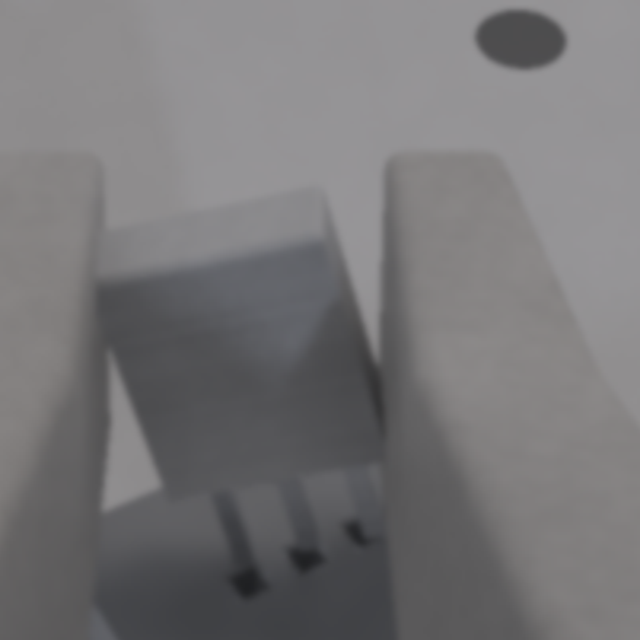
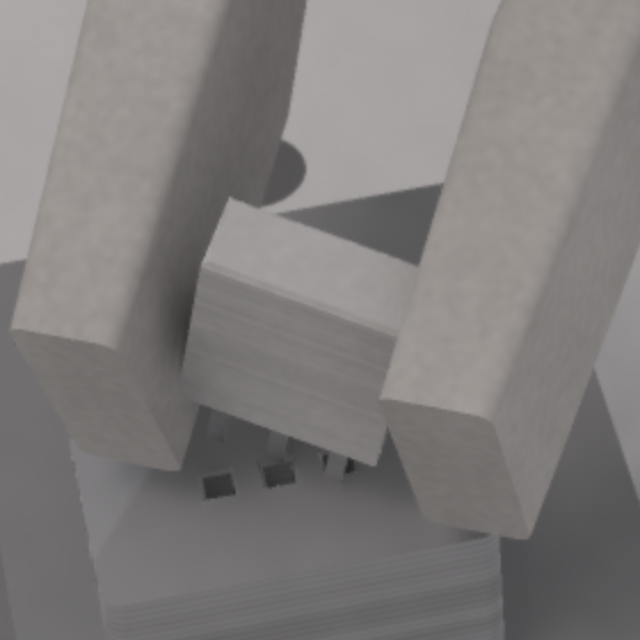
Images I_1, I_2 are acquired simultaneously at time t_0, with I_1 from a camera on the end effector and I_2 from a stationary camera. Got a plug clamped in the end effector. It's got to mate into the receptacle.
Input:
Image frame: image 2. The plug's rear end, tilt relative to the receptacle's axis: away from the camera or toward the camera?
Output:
Toward

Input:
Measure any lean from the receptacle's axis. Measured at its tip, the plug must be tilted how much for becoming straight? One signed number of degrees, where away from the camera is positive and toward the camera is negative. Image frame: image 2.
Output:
-16°

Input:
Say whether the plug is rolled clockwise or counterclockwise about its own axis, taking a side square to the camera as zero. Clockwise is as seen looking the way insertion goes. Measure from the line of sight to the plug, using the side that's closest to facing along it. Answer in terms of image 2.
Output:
Clockwise

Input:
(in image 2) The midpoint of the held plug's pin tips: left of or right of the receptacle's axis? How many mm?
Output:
0.0 mm

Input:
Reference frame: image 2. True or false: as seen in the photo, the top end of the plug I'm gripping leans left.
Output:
False

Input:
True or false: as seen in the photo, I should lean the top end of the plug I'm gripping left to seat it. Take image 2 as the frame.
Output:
True

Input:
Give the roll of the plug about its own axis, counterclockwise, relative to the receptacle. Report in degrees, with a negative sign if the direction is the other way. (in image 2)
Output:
-29

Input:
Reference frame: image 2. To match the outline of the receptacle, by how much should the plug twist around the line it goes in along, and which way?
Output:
Anticlockwise, 29°.

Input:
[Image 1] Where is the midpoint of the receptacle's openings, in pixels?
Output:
[306, 554]

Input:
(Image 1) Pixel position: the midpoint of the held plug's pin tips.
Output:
[310, 543]

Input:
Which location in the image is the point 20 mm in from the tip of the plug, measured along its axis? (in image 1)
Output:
[206, 239]

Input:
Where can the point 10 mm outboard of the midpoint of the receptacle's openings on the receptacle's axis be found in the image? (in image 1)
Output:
[311, 433]

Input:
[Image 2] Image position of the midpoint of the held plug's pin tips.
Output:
[276, 452]

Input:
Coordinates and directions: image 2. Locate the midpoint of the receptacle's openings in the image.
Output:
[278, 472]

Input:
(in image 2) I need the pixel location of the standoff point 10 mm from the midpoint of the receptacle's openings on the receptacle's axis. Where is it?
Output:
[264, 347]

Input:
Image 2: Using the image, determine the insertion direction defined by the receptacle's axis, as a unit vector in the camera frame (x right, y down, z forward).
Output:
[0.06, 0.64, 0.77]

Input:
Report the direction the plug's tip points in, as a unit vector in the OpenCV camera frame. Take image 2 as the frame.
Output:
[-0.13, 0.41, 0.90]

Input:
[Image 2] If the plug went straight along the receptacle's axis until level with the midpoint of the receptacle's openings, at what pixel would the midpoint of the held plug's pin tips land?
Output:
[278, 468]

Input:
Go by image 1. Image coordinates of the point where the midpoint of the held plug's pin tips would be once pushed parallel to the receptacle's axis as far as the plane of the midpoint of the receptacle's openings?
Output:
[309, 558]
